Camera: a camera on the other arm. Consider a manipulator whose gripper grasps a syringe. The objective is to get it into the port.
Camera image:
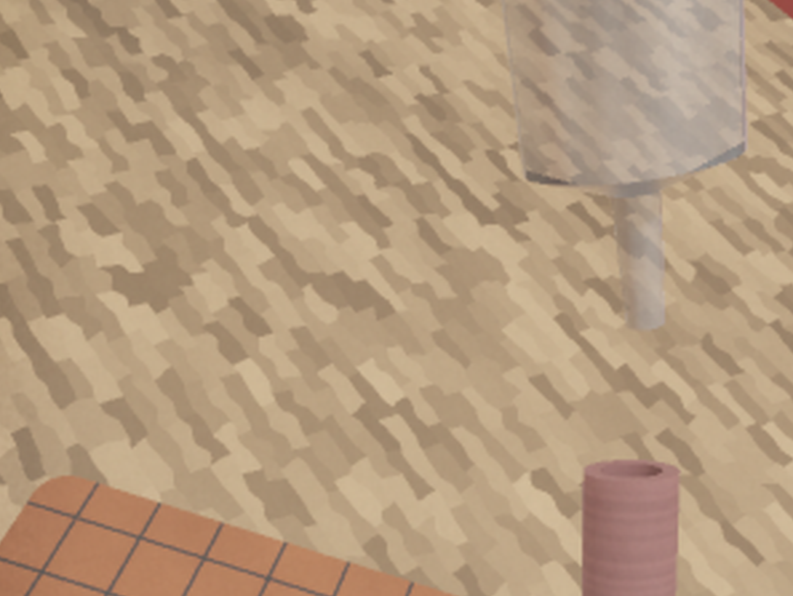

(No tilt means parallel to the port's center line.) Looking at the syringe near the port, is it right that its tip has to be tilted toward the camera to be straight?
Yes
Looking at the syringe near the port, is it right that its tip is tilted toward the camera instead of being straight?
No
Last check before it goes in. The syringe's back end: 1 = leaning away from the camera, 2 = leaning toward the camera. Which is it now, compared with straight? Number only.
2
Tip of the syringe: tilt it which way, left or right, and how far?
5° to the left
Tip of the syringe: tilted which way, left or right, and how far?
5° to the right
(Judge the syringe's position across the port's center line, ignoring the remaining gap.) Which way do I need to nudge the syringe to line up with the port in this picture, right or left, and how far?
Left, 1 mm
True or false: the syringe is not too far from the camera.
False
